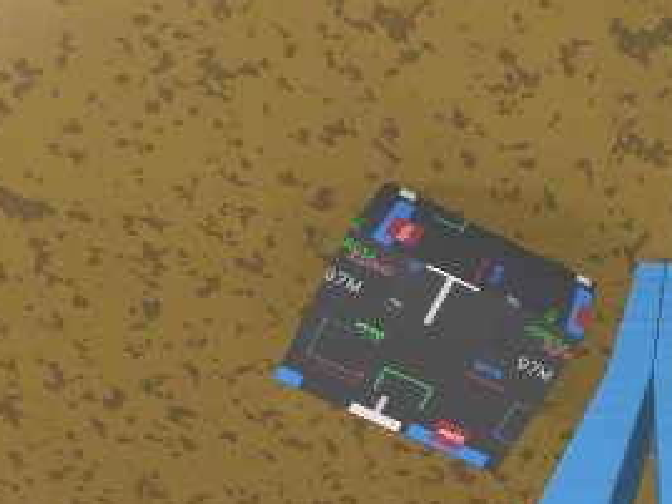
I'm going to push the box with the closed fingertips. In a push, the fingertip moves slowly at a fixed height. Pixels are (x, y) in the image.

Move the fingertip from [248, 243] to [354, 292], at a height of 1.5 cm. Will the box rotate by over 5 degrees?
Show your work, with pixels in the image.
In the image, it goes mostly right.
The center of mass is at [441, 329].
The push's line passes through the center of mass.
Pushing right, through the center of mass, slides it with almost no turn.
Answer: No.
